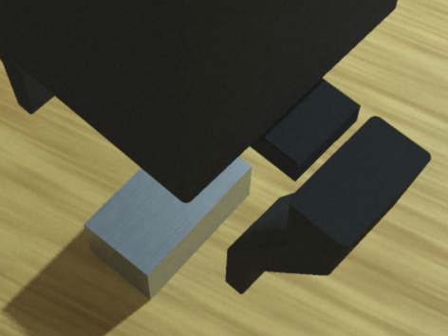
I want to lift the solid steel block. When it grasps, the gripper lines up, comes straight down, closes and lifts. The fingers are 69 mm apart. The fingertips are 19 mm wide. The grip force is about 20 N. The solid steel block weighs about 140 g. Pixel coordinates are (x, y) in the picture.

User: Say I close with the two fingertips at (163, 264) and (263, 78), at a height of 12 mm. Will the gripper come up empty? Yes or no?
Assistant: Yes
